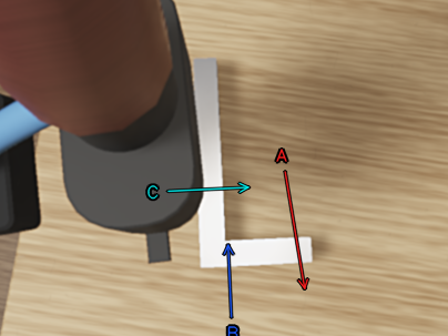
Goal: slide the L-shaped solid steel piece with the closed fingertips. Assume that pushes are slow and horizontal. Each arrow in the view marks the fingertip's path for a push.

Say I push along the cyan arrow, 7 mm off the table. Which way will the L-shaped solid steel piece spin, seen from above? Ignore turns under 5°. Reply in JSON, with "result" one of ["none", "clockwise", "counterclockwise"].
{"result": "none"}
